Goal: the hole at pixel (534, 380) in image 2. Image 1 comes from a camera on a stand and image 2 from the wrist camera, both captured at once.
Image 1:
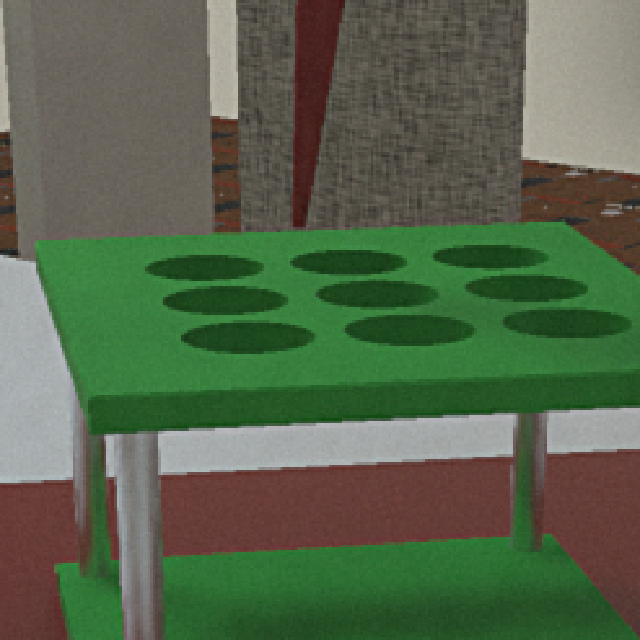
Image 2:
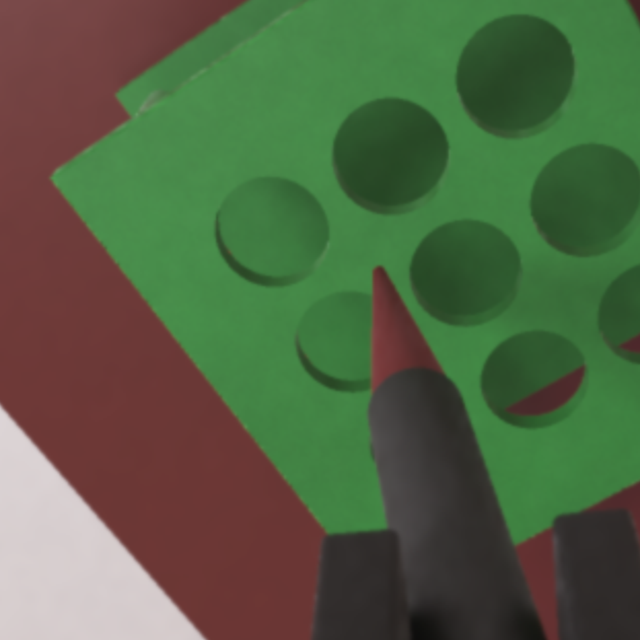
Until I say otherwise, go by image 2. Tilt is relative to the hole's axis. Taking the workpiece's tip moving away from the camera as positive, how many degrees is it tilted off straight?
3°
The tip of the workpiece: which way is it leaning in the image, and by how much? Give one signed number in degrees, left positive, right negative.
6°
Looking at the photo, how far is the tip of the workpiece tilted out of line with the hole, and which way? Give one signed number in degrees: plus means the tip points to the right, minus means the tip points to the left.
-6°
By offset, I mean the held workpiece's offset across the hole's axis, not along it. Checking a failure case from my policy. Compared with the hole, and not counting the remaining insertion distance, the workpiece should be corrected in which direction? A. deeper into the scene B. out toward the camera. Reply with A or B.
A
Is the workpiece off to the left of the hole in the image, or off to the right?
It's off to the left.
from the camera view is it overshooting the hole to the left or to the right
to the left
